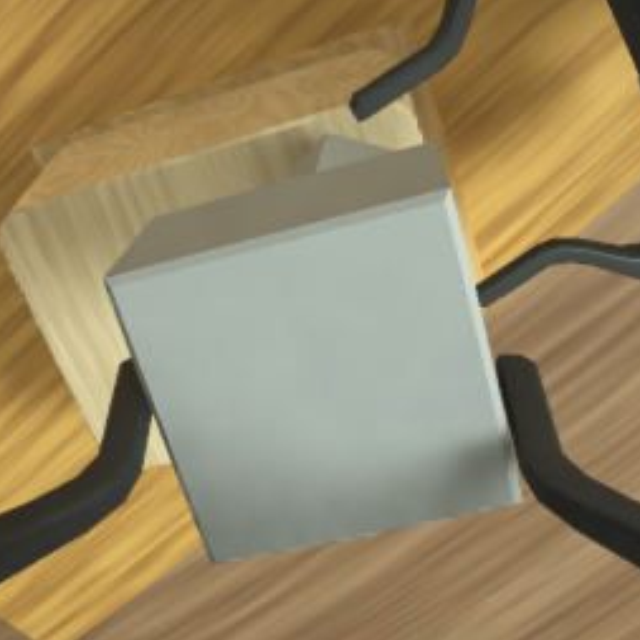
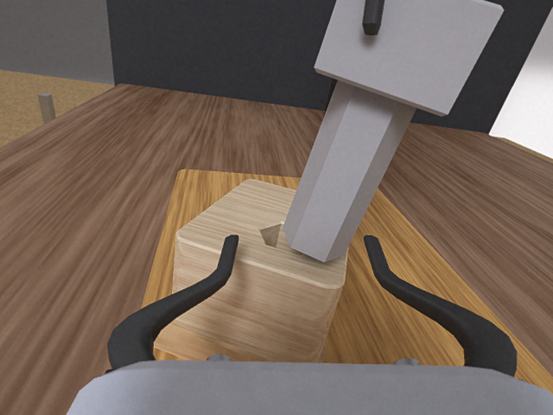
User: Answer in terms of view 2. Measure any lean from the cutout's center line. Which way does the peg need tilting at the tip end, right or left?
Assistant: Right

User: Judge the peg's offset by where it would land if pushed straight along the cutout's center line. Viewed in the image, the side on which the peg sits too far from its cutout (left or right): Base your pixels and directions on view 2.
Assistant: Right

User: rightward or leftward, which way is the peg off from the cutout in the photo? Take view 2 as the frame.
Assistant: rightward

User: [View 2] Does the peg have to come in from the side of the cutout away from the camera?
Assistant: No

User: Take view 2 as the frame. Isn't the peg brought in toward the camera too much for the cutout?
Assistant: Yes
